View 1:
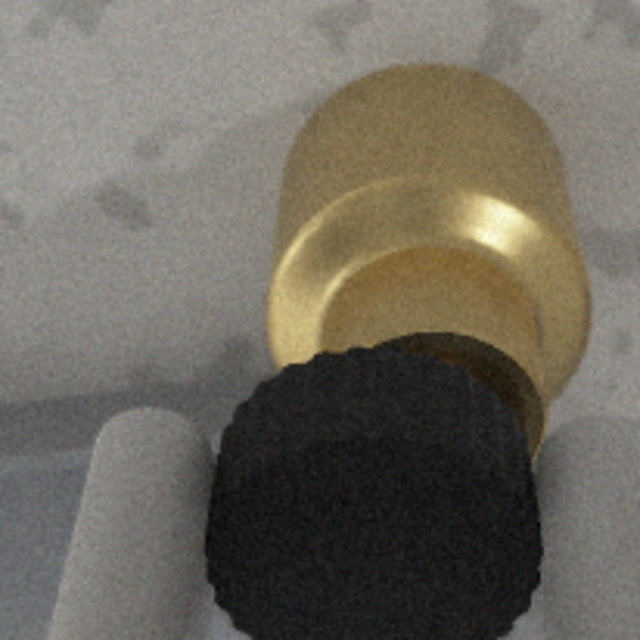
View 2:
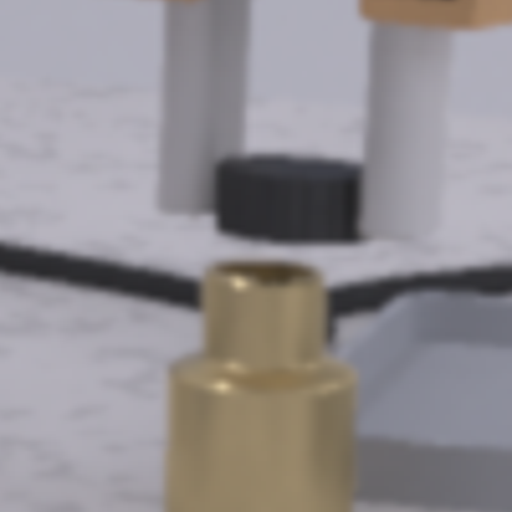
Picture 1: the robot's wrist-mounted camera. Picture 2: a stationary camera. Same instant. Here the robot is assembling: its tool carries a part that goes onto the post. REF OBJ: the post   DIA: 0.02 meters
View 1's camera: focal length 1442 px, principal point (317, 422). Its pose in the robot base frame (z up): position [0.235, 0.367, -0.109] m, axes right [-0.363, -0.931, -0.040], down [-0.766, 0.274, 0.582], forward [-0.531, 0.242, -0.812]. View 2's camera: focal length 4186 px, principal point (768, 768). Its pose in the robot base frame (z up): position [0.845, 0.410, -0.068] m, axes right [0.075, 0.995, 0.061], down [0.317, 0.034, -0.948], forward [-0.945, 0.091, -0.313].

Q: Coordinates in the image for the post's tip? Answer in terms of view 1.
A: (432, 425)
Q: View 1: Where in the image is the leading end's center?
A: (373, 474)
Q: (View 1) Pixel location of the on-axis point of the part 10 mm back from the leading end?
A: (373, 557)
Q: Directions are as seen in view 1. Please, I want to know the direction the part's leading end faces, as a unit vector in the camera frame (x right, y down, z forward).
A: [0.03, -0.62, 0.79]
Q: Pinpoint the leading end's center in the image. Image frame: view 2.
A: (295, 233)
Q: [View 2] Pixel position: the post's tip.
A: (264, 270)
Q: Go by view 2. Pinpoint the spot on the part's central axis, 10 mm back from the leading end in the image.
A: (297, 172)
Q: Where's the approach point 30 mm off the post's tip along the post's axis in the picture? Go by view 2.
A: (269, 87)
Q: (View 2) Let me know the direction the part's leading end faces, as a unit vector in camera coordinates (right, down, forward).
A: [-0.07, 0.96, 0.27]
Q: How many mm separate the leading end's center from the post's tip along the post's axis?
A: 6.6 mm
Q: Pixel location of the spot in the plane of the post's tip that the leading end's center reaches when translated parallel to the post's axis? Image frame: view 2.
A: (294, 273)
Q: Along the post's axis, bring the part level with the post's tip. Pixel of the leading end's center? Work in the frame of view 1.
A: (373, 428)
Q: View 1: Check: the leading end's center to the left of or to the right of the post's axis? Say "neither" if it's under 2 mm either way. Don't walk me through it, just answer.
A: left
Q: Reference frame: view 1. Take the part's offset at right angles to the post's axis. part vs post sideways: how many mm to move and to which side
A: 5.0 mm, right
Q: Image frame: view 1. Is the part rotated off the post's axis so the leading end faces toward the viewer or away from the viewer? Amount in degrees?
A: toward, 2 degrees
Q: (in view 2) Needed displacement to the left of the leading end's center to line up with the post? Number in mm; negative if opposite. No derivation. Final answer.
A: 4.8
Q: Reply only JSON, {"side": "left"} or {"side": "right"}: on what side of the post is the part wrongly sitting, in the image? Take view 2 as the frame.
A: {"side": "right"}
